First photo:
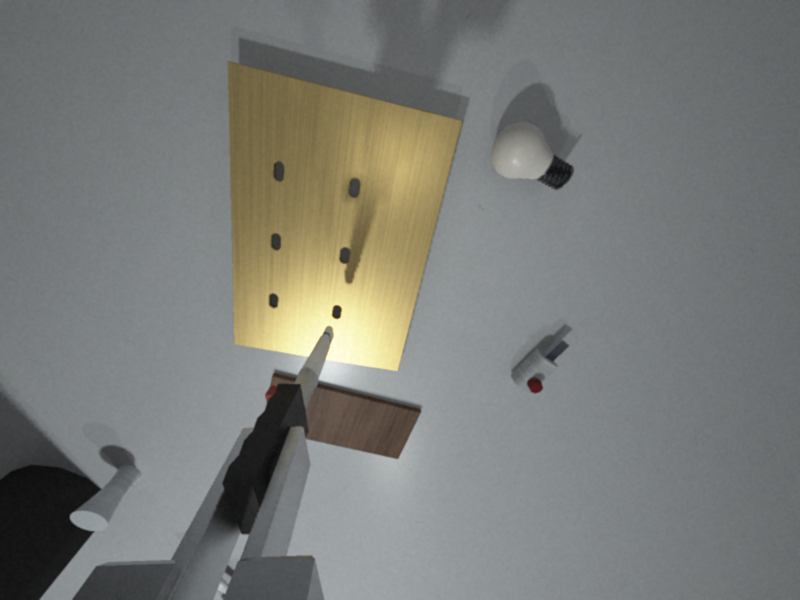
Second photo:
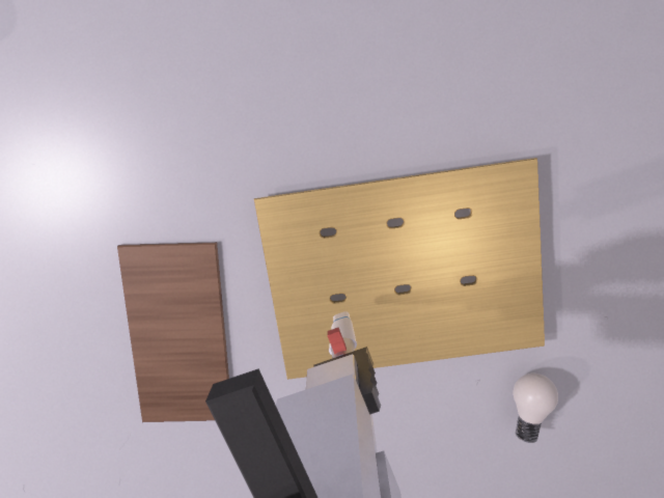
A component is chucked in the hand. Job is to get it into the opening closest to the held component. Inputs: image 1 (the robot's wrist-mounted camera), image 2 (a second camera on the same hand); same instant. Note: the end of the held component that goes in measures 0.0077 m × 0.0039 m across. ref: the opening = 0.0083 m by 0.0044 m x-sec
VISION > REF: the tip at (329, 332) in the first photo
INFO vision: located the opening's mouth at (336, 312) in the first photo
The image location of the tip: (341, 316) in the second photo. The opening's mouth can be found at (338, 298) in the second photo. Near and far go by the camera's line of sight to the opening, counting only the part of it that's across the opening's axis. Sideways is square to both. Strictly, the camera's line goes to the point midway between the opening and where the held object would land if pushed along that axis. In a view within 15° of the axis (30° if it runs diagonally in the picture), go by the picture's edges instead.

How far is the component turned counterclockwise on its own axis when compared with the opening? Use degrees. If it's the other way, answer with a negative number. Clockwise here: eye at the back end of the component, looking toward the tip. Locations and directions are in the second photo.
12.2
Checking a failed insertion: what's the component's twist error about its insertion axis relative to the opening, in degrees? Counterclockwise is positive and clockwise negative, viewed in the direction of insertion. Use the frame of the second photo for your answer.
12.2°
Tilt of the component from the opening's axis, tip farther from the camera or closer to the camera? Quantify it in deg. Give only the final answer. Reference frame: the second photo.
2.3° farther
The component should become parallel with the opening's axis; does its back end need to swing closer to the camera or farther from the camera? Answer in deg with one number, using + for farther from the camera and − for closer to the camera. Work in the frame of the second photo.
2.3
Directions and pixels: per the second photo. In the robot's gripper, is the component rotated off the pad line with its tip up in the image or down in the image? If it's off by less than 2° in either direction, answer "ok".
Down
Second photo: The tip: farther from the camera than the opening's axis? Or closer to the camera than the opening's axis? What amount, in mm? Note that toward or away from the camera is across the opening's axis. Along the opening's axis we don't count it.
0.5 mm farther
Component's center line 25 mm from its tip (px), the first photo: (315, 363)
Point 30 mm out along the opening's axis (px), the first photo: (325, 342)
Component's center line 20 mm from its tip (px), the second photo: (342, 333)
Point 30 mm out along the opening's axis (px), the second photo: (338, 321)
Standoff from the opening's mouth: 22.9 mm
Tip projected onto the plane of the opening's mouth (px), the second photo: (340, 299)
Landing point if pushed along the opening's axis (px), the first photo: (338, 310)
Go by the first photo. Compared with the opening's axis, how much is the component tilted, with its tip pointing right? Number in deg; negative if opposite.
2.3
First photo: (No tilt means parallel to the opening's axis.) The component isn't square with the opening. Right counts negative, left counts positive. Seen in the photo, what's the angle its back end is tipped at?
2.3°
